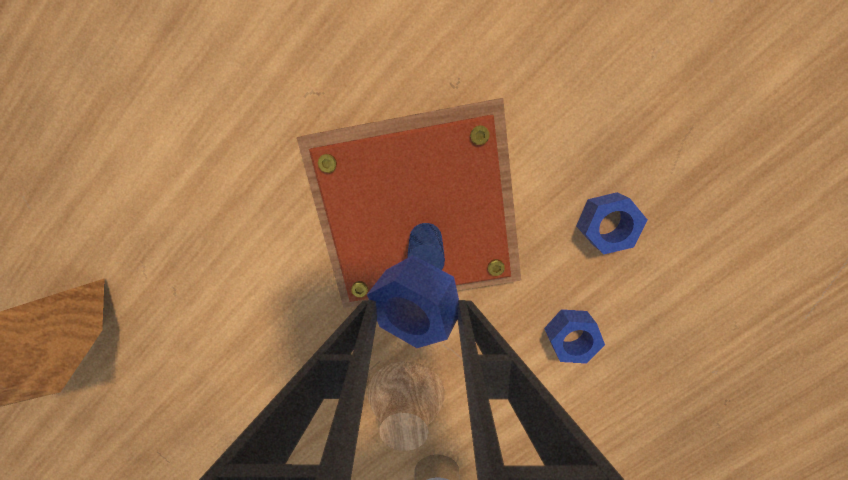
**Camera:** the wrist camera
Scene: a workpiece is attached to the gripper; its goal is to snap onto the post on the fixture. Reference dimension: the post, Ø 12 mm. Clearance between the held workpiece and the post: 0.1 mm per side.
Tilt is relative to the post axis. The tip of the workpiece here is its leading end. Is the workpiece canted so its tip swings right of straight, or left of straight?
Right
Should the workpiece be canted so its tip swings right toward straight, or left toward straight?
Left
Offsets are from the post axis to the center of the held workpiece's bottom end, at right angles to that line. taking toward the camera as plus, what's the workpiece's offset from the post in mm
+1.2 mm
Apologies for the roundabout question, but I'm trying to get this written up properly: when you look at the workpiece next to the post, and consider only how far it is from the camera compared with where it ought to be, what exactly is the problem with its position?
It's too close to the camera
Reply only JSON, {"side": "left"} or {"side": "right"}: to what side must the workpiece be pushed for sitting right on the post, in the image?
{"side": "right"}
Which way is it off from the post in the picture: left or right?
Left
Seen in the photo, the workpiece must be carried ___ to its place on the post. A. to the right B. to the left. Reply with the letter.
A
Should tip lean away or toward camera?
away
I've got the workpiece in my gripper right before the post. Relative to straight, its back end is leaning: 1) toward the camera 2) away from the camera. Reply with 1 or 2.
2
